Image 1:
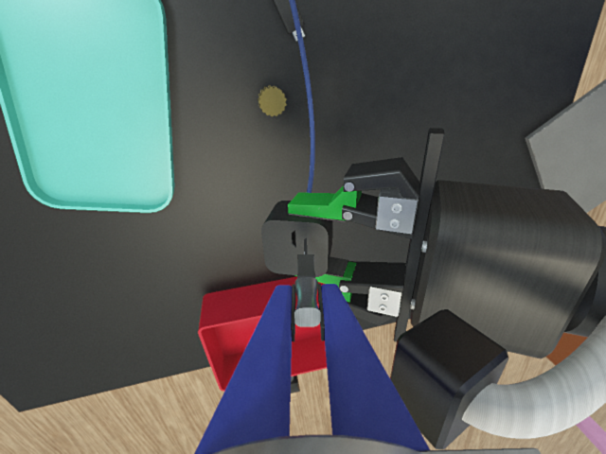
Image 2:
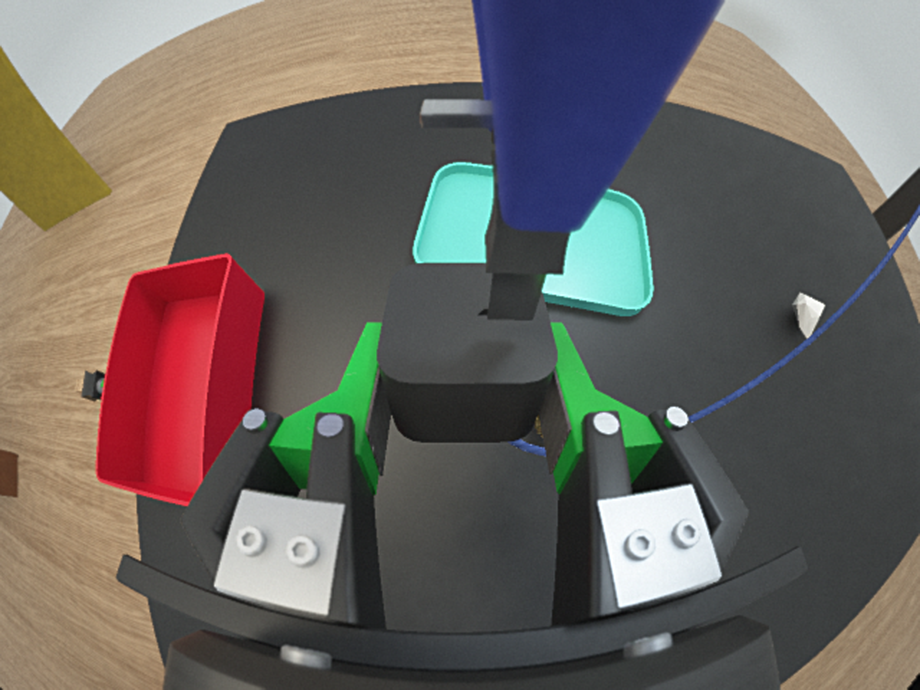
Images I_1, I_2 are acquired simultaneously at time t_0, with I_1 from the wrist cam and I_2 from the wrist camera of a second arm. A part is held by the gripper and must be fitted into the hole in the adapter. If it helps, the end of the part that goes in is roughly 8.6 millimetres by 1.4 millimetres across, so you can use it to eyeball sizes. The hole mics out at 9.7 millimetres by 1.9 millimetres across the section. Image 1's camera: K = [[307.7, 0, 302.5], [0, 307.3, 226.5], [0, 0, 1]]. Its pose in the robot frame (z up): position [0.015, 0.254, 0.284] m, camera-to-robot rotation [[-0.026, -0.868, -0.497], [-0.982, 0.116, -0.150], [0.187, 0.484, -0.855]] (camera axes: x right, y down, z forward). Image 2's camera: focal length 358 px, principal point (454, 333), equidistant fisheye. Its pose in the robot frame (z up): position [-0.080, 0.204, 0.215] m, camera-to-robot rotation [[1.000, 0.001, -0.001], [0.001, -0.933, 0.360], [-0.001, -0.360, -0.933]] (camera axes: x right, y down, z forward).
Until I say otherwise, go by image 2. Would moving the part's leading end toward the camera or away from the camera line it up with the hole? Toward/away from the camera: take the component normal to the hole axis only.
Away
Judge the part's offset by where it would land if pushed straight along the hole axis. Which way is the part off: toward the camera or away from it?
Toward the camera, 7.1 mm.
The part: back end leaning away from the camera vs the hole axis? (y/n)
No
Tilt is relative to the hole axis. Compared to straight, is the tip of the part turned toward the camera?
No
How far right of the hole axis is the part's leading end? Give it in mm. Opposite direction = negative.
2.2
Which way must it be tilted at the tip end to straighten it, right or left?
right
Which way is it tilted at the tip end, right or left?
left
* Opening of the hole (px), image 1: (293, 238)
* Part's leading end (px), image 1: (305, 244)
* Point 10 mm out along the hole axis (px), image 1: (289, 249)
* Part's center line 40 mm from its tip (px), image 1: (306, 300)
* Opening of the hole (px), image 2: (499, 311)
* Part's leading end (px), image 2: (509, 317)
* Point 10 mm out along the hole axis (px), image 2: (503, 273)
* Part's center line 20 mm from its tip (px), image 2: (526, 237)
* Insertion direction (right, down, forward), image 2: [0.00, 0.68, 0.73]
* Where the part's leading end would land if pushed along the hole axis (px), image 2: (506, 337)
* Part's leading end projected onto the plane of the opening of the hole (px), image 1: (307, 238)
